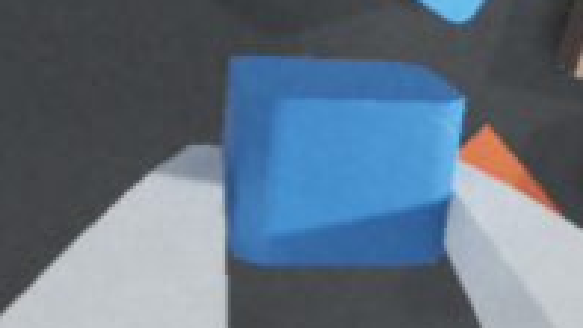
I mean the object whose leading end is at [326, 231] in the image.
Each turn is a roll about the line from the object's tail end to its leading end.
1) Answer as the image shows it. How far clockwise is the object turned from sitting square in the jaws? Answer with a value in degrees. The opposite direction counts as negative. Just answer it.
-7
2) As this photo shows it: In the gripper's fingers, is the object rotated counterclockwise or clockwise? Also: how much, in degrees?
counterclockwise, 7 degrees
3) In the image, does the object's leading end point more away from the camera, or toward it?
away
